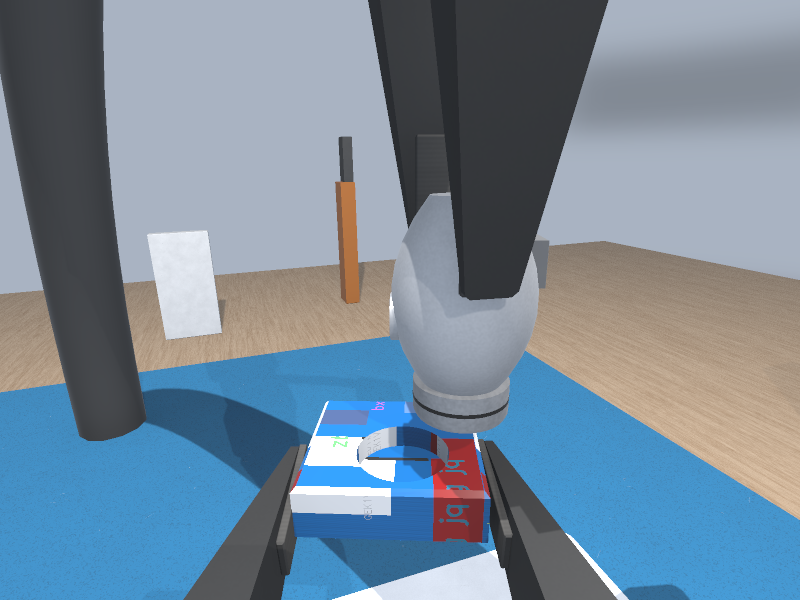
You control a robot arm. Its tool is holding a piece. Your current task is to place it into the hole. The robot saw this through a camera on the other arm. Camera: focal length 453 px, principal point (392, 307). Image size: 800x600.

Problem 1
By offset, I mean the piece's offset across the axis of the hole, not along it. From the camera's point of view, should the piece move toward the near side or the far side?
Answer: Toward the near side.
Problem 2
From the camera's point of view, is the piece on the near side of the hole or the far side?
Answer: The far side.
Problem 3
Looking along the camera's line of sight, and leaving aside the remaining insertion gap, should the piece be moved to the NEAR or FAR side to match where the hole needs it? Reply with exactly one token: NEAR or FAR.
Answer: NEAR
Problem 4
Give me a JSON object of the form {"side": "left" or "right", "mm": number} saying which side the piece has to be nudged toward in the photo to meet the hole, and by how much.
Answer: {"side": "left", "mm": 17.1}
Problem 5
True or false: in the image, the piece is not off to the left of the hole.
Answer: True
